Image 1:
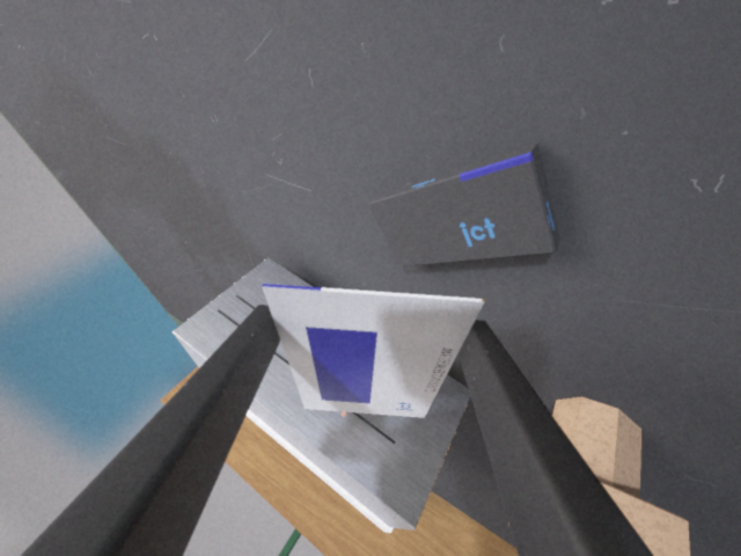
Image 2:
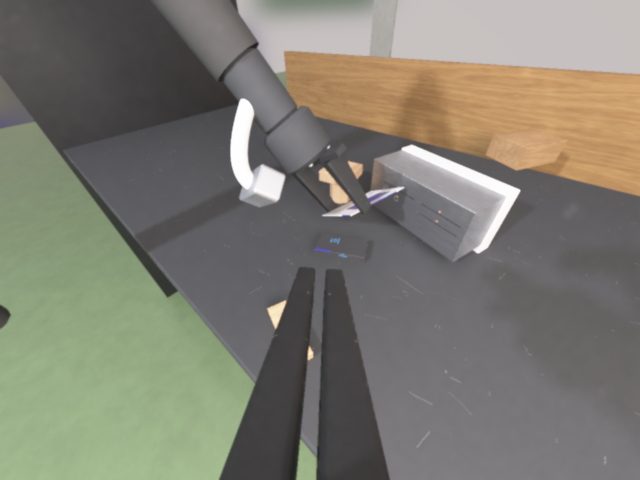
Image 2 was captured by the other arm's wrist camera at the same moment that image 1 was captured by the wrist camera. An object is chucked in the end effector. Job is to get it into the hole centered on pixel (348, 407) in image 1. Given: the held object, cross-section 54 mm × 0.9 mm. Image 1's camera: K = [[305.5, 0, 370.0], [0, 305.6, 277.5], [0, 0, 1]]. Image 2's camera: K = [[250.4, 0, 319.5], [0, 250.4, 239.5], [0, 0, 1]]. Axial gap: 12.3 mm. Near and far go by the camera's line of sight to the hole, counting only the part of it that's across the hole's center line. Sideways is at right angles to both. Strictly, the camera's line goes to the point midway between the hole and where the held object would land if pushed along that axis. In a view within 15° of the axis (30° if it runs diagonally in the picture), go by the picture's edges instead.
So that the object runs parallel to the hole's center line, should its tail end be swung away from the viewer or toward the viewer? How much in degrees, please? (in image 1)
1° toward
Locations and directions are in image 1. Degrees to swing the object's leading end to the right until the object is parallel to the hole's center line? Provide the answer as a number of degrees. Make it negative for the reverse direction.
-7
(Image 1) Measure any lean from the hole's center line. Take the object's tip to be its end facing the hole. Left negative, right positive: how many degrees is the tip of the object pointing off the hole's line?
7°
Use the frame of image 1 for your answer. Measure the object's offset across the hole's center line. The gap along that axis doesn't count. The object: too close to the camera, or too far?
Too close
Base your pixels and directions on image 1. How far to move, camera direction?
2 mm away from the camera.
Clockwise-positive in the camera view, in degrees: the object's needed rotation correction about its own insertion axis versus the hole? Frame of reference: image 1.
29°
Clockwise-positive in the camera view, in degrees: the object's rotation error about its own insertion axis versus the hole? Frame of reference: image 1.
-29°
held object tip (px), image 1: (364, 412)
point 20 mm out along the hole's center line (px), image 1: (352, 394)
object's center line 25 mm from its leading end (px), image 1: (366, 390)
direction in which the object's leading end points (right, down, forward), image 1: [-0.04, 0.67, 0.74]
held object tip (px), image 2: (386, 189)
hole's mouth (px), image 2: (398, 190)
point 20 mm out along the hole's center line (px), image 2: (386, 194)
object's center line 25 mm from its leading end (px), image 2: (372, 196)
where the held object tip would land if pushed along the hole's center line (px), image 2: (393, 186)
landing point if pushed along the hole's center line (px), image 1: (361, 419)
